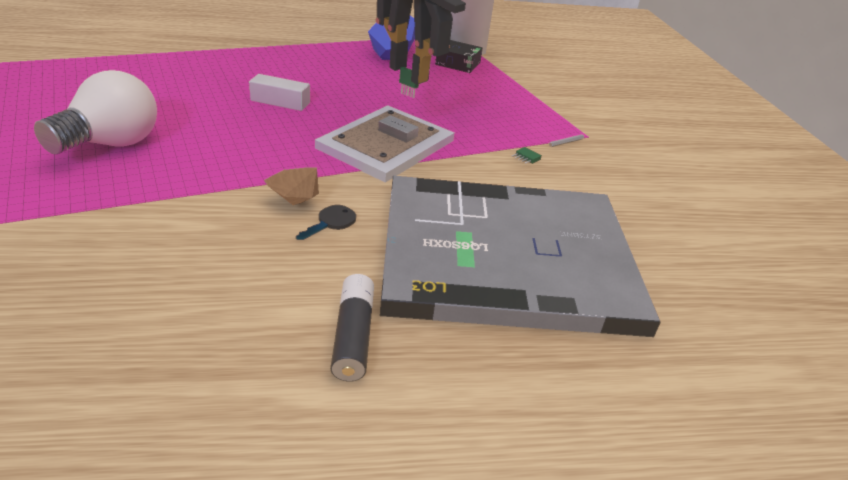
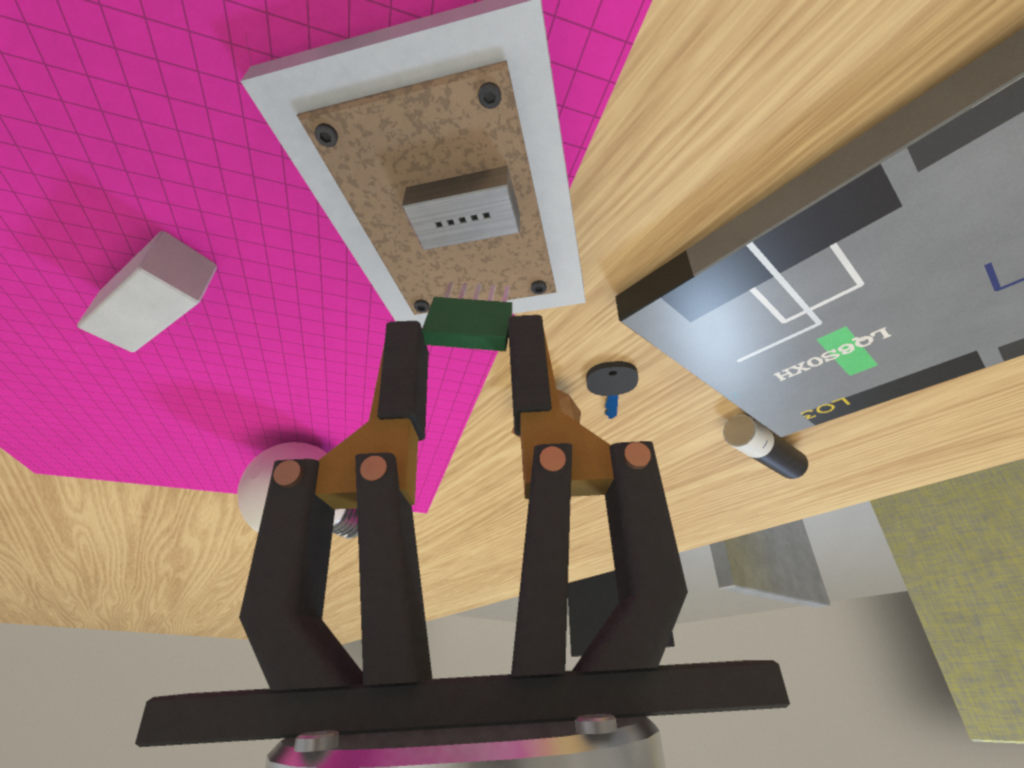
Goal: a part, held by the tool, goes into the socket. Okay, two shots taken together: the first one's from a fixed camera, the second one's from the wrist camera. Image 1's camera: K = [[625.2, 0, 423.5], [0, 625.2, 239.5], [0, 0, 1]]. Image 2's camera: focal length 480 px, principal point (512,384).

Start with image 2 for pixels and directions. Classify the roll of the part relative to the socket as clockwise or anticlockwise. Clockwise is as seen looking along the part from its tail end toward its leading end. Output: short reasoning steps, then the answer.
Across its leading end, its midline runs from (449,283) to (509,287)
Matched to the socket, that would run from (450,288) to (508,282)
So it's rolled about 12° clockwise
Answer: clockwise

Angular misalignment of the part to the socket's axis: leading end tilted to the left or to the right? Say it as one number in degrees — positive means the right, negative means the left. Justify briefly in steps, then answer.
Leading end at (479,285)
20 mm back along its center line: (464,340)
If it were straight, that would be at (475,349)
The difference has a component of 11.8 px to the left
At about 4.54 px/mm, that's 11.8 / 4.54 = 2.6 mm
Its tail end leans asin(2.6 / 20) = 7° that way, so its leading end points to the right
Answer: 7

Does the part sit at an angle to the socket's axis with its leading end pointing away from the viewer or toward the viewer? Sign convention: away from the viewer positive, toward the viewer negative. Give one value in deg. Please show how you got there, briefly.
If it were straight, the part would be seen about 45° from end-on
It's seen about 38° from end-on
Its tail end leans 45 - 38 = 7° toward the viewer, so its leading end points away from the viewer
Answer: 7
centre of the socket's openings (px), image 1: (398,123)
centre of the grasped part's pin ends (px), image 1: (407,95)
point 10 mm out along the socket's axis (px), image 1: (399,112)
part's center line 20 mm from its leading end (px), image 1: (410,70)
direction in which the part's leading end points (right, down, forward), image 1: [-0.12, 0.89, 0.44]
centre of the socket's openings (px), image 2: (462,220)
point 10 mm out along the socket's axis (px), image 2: (459,244)
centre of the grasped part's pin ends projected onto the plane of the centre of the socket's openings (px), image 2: (483,216)
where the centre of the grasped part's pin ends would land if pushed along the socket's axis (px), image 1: (404,126)

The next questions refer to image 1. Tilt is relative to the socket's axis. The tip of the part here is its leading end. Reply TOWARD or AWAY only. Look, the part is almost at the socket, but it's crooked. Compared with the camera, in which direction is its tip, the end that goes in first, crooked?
TOWARD

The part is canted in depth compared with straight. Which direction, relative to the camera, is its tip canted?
Toward the camera

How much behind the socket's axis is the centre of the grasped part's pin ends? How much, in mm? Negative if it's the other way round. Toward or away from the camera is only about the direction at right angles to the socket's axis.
-3.6

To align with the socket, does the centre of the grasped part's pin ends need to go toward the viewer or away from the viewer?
away
